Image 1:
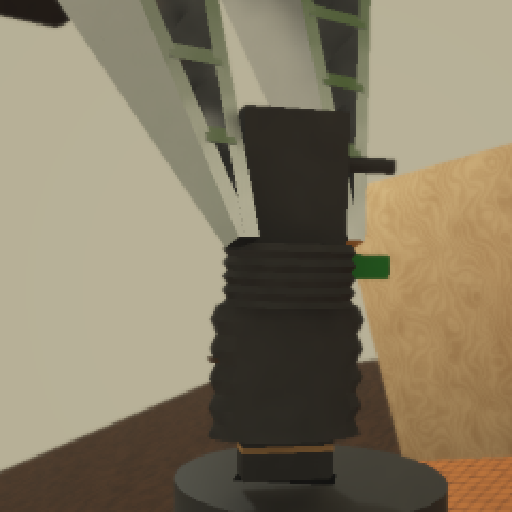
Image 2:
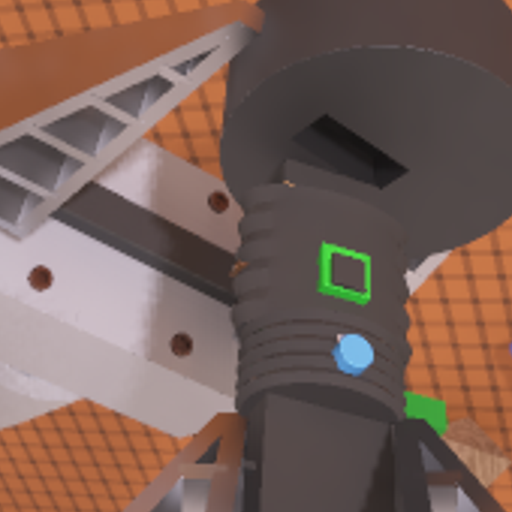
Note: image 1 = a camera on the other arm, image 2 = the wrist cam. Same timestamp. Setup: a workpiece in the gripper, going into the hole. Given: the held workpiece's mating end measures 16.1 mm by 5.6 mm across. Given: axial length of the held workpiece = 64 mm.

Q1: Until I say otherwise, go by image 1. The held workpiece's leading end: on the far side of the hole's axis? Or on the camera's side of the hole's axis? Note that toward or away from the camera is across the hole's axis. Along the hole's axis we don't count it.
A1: Camera's side
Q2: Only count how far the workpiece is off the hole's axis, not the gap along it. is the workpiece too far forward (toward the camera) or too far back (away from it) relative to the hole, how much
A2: too far forward, 6.0 mm
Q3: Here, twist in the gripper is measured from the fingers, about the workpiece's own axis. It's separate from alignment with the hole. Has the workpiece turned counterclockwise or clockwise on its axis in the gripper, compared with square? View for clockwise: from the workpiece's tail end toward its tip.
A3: Clockwise
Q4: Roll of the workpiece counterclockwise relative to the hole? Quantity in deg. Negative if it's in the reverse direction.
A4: 19
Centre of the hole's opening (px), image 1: (285, 477)
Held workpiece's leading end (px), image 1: (284, 476)
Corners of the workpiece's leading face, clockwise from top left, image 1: (238, 474), (321, 470), (329, 478), (244, 482)
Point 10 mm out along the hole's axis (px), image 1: (286, 423)
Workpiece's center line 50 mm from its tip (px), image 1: (292, 192)
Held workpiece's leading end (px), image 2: (325, 182)
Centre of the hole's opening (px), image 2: (350, 154)
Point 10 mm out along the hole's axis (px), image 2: (350, 205)
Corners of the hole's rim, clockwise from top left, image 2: (290, 138), (325, 113), (410, 170), (374, 193)
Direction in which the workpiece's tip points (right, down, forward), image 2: [0.03, -0.70, 0.71]
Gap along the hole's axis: 1.9 mm
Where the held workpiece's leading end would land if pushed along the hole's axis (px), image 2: (325, 173)
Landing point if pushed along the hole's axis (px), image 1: (283, 486)
